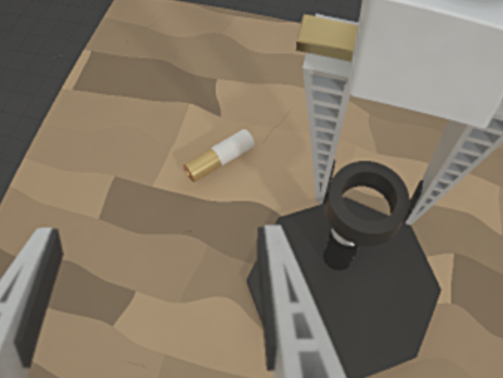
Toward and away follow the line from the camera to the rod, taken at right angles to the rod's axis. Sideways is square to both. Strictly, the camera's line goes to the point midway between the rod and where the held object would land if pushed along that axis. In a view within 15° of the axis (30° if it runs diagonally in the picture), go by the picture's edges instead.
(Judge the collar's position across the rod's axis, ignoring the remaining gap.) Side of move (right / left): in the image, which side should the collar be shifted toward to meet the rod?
Left
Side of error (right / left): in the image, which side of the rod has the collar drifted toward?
Right
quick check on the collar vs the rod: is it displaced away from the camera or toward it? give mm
away from the camera, 8.1 mm
